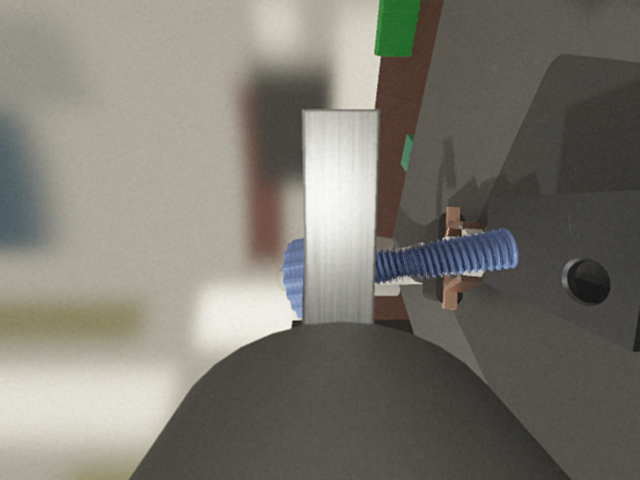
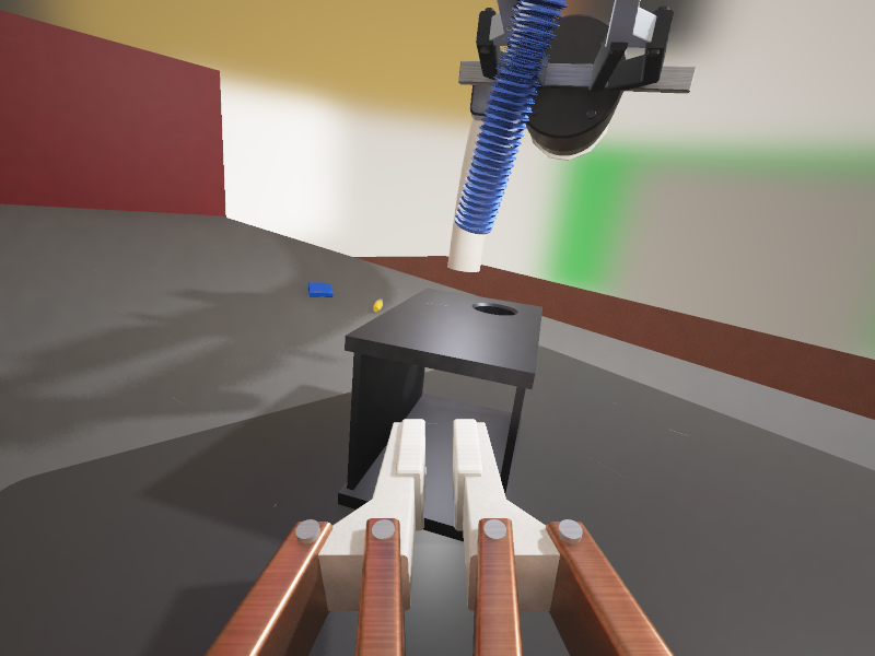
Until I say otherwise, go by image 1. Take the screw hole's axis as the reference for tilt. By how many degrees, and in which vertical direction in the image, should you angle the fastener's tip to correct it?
8° down
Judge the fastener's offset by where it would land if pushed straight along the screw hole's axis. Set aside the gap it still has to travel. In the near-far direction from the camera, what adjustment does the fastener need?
Move it farther from the camera.
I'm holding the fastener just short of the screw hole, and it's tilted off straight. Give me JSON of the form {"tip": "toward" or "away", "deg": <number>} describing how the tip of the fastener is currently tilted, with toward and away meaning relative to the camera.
{"tip": "toward", "deg": 19}
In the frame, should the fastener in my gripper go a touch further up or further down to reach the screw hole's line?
down
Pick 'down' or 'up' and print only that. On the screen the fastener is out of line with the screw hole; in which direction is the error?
up
